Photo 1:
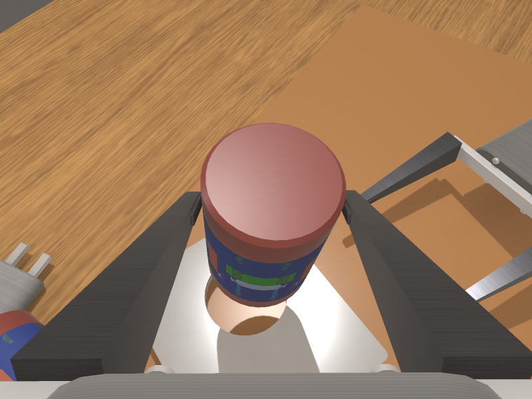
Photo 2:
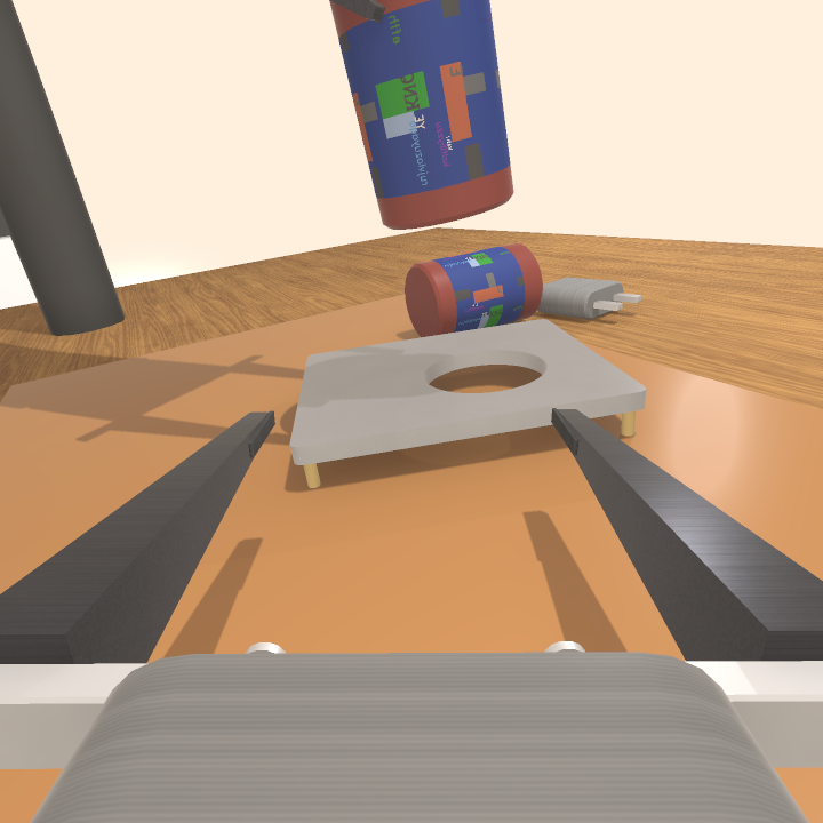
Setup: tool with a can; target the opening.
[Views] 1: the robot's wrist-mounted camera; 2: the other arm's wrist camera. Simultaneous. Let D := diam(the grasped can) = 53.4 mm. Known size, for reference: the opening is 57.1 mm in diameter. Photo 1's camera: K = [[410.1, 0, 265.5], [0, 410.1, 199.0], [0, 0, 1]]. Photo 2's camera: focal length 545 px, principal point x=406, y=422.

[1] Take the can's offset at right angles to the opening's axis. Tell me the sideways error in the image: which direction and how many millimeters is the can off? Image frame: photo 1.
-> Right, 10 mm
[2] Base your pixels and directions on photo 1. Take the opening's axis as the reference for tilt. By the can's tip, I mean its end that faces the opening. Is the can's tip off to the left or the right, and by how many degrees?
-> The left, 5°
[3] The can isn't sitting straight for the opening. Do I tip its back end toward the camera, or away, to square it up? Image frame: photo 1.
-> Away
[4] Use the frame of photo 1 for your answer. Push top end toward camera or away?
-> away
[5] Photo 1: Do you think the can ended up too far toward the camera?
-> Yes
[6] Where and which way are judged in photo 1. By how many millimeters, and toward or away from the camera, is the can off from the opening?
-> 7 mm toward the camera.
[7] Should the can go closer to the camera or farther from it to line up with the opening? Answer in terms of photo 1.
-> Farther
